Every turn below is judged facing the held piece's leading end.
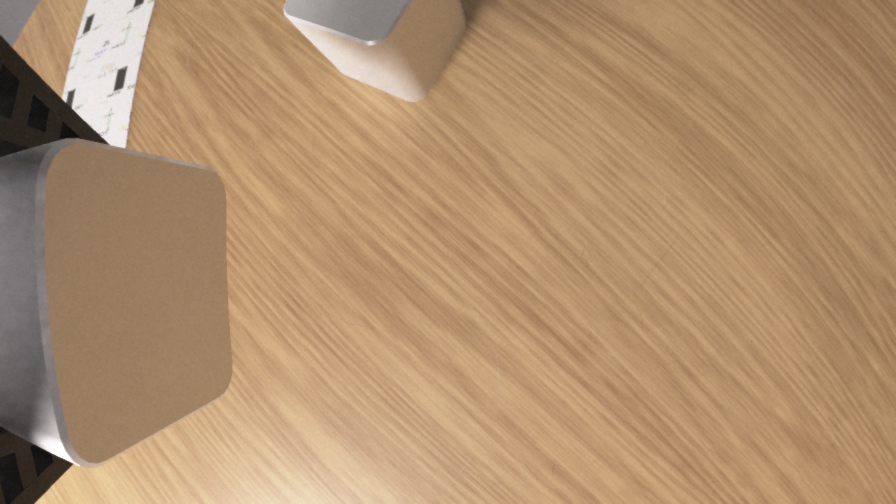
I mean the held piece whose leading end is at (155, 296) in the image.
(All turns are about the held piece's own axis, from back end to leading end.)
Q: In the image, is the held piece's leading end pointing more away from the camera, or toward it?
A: toward

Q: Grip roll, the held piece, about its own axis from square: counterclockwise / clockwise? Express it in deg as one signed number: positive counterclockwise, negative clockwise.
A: 5
